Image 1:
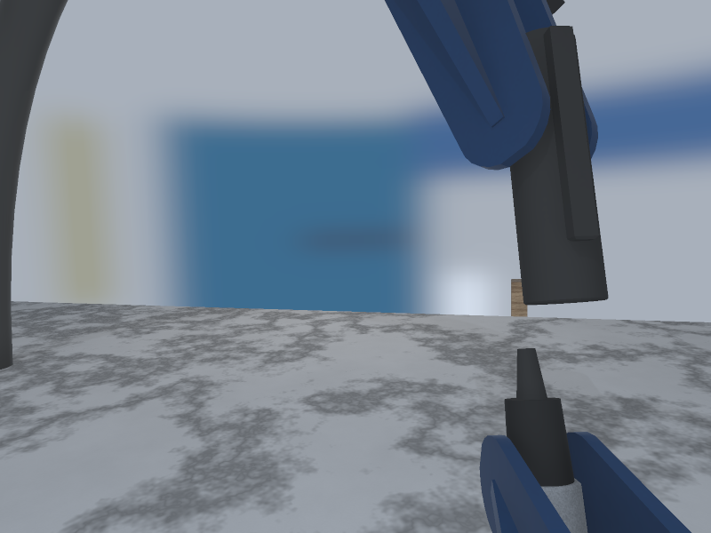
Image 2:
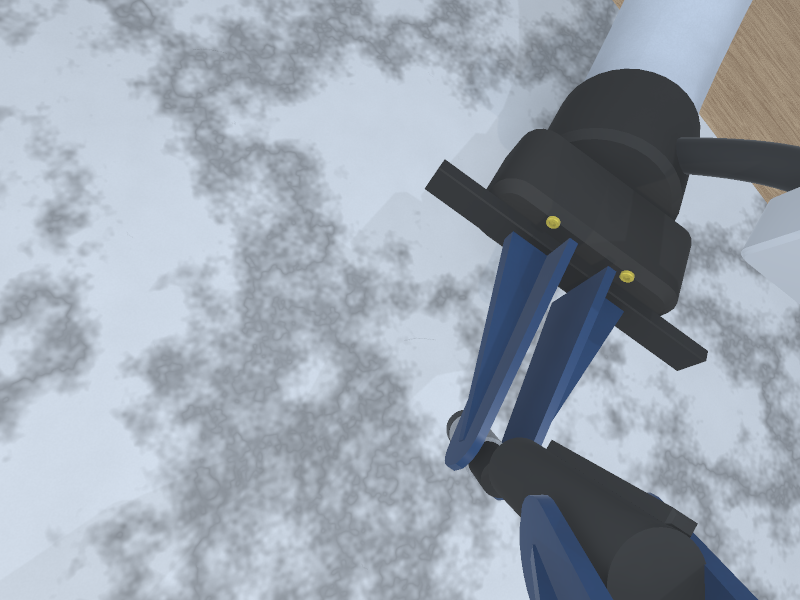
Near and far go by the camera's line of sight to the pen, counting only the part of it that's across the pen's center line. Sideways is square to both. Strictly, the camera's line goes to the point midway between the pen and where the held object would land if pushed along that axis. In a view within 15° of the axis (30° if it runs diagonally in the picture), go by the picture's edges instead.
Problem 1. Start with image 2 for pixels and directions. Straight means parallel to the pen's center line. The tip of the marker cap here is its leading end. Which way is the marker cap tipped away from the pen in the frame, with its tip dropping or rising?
dropping

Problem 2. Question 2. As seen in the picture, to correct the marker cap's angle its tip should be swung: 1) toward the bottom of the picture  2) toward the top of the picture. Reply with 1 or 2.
2

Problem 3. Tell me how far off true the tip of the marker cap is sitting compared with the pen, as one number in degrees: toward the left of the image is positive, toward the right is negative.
4°

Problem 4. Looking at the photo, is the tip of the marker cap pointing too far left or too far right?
It's pointing too far left.

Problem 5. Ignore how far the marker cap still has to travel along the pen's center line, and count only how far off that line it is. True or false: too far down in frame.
False

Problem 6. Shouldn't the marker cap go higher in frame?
No

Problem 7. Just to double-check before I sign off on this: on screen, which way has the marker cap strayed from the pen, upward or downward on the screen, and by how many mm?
Upward, 9 mm
